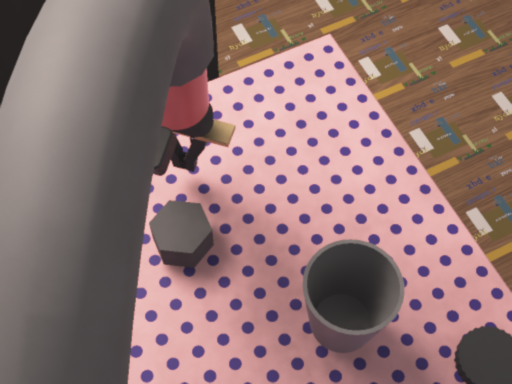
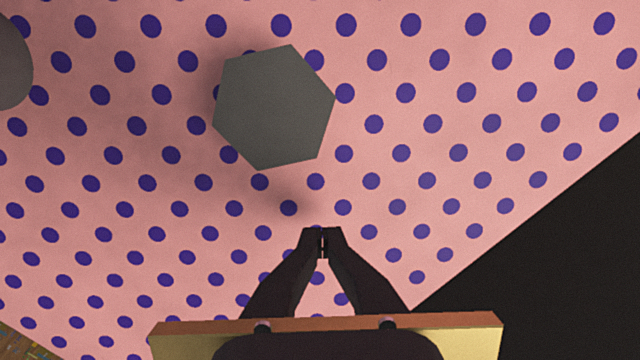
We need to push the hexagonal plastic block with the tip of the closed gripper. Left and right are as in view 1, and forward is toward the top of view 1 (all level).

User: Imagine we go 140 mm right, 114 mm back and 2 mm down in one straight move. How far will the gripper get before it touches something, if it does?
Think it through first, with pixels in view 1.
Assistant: Path of the gripper's tip: [185, 164] to [335, 275]
Height above the table: 23 mm to 21 mm
After 151 mm, a finger hits the cup at [342, 240].
Answer: About 151 mm
